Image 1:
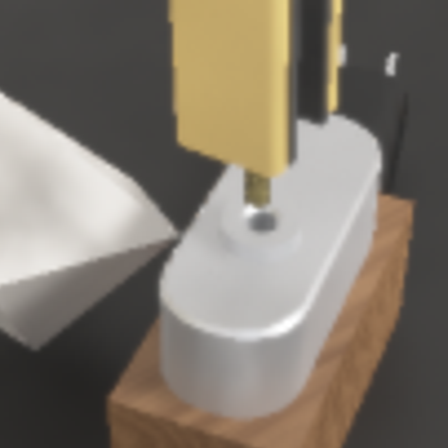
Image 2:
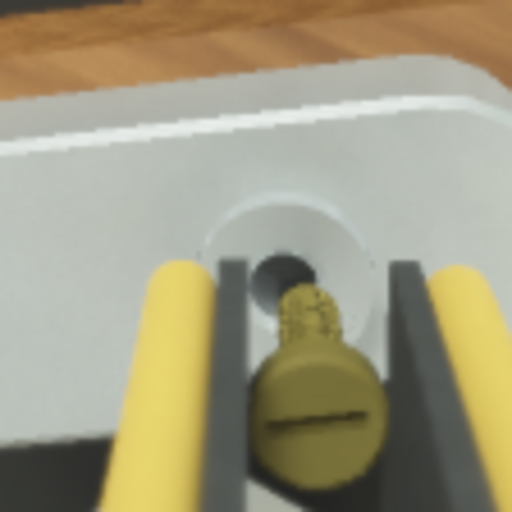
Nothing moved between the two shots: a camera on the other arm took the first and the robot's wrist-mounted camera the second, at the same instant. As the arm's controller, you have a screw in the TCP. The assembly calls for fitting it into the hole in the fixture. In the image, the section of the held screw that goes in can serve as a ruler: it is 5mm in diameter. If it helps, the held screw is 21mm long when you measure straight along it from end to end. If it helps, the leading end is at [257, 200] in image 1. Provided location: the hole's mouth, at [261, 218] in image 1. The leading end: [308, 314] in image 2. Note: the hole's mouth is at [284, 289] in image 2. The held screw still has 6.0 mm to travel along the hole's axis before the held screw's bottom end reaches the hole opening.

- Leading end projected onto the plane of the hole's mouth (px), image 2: [308, 291]
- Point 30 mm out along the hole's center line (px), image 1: [268, 86]

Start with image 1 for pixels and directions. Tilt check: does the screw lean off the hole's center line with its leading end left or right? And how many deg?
Right, 2°

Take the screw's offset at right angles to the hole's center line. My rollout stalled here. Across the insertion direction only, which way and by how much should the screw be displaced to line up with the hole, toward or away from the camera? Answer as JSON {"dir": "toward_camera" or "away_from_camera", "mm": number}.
{"dir": "away_from_camera", "mm": 1.7}

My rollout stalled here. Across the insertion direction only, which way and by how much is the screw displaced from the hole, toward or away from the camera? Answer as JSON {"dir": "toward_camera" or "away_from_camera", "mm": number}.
{"dir": "toward_camera", "mm": 1.7}
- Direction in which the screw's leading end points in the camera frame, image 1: [0.02, 0.74, 0.67]
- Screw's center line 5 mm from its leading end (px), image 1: [257, 179]
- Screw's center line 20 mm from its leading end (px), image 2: [317, 416]
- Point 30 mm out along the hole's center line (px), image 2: [276, 431]
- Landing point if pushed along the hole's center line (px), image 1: [256, 224]

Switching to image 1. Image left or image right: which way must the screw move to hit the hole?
Image right

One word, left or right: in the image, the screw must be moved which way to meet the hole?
right

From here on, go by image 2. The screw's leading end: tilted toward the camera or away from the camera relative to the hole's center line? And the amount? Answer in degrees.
Toward, 1°
